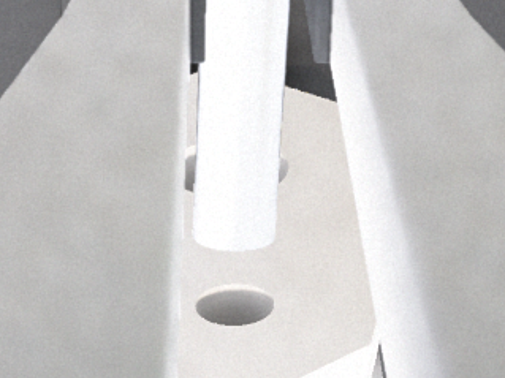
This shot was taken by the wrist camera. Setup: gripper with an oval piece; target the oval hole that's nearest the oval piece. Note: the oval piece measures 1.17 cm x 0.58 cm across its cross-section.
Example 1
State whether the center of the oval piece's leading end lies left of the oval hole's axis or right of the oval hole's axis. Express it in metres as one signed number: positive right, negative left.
0.000
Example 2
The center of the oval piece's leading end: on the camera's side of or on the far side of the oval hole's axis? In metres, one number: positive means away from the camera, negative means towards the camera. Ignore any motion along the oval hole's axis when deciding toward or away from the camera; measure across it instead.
-0.002
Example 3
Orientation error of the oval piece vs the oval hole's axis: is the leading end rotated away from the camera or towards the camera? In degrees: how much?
20° towards
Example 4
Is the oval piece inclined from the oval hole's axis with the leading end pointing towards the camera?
Yes
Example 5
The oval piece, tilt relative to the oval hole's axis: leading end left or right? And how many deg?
1° left
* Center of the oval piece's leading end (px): (233, 235)
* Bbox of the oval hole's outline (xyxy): [195, 284, 273, 325]
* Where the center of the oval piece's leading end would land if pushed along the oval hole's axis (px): (232, 318)
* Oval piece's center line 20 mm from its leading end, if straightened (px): (235, 155)
